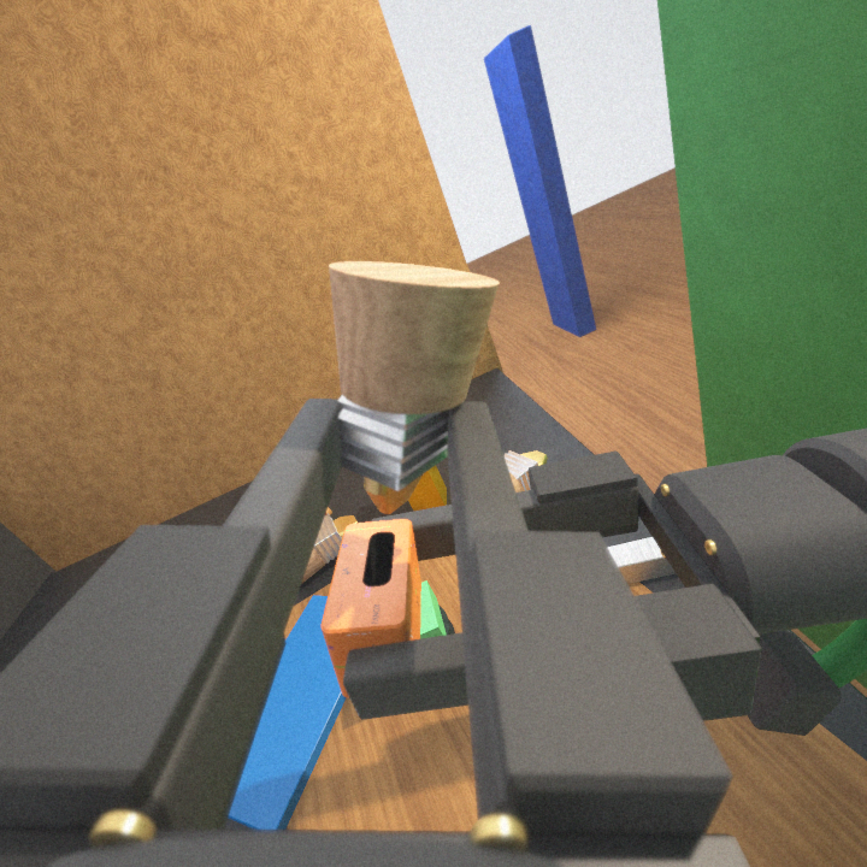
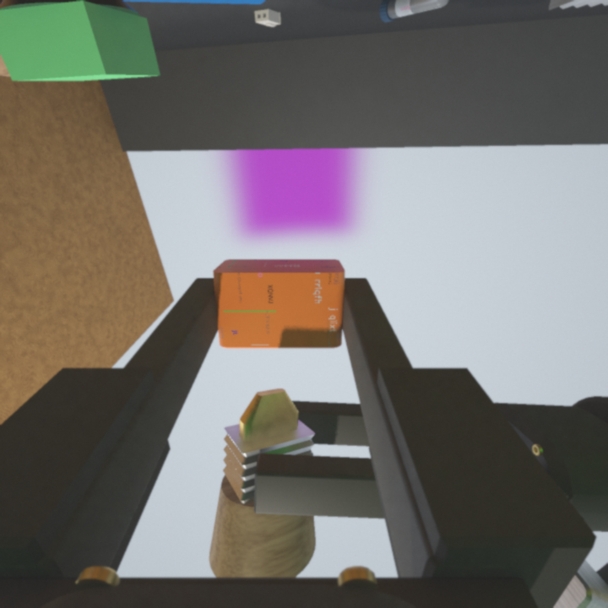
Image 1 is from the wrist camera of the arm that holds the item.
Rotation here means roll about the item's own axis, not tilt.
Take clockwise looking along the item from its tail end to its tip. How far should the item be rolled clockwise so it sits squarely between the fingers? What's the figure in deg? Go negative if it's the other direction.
-31.3
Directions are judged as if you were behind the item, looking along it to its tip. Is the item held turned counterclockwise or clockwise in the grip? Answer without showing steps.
clockwise
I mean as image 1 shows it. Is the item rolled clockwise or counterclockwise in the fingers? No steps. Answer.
clockwise
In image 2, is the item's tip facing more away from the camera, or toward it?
toward
